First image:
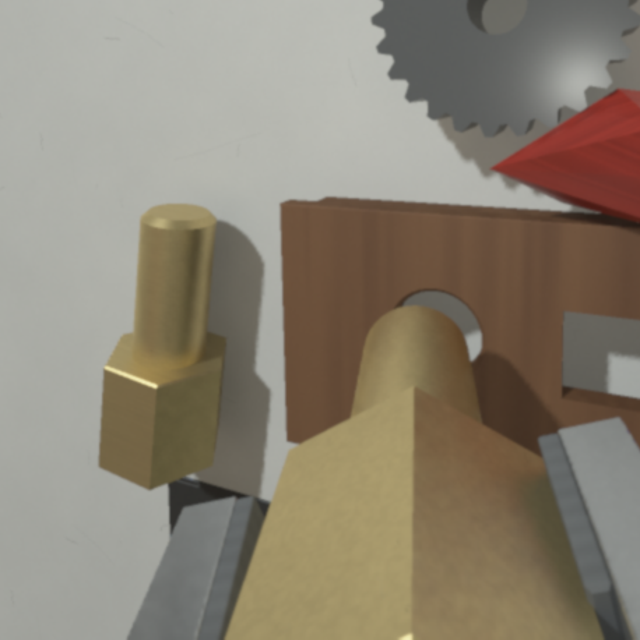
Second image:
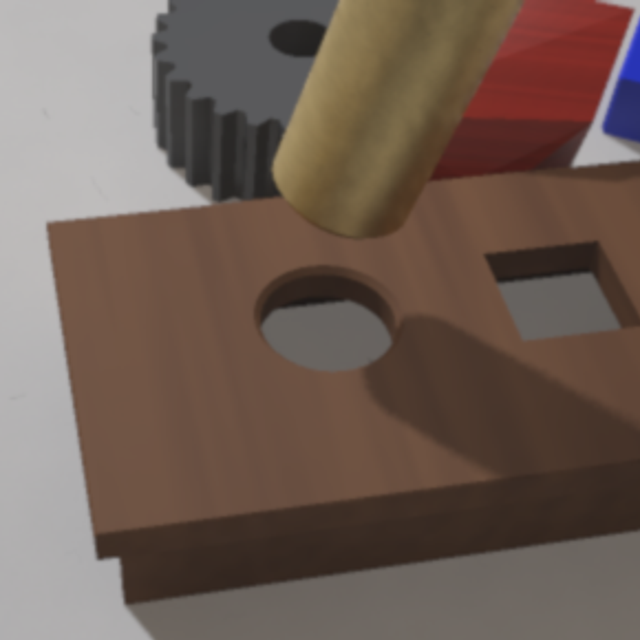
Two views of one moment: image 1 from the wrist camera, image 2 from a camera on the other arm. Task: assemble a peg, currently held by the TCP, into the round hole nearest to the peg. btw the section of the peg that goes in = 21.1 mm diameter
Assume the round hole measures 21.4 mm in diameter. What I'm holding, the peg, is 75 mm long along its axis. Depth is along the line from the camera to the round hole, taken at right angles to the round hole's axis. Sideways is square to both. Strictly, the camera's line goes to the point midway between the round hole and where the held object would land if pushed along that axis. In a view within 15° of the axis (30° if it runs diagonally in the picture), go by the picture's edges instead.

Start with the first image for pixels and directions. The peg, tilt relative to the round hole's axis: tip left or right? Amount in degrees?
Left, 15 deg
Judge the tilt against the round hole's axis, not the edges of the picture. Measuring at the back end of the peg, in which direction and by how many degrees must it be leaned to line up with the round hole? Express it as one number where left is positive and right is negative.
+15°
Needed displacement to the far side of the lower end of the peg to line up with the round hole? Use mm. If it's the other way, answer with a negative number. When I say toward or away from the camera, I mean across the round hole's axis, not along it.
4.9
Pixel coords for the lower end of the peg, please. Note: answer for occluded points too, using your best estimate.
[416, 350]
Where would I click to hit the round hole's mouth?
[435, 336]
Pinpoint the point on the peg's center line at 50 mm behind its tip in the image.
[415, 563]
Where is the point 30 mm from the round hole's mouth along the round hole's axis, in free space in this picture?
[396, 404]
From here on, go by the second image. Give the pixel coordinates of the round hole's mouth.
[328, 316]
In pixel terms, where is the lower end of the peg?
[336, 198]
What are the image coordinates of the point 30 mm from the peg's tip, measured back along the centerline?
[423, 13]
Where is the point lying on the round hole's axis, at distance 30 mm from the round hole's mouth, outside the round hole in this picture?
[350, 156]
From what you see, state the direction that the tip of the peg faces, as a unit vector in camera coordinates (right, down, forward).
[-0.29, 0.58, 0.76]
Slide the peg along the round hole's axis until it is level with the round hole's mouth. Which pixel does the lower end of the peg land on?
[324, 292]
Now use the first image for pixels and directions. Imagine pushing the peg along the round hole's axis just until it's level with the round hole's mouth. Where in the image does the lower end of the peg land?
[437, 315]
